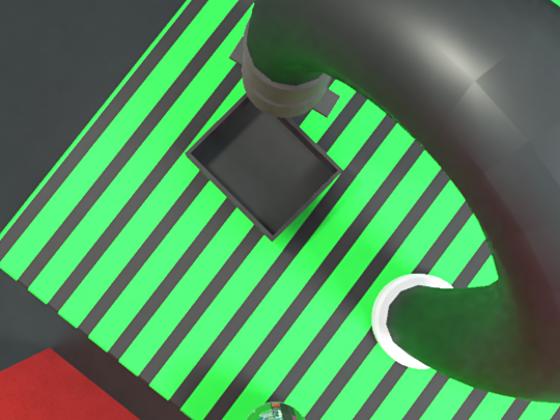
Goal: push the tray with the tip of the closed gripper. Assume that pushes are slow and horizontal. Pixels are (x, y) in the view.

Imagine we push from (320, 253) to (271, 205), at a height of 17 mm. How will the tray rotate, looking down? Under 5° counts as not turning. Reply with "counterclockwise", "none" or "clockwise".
clockwise
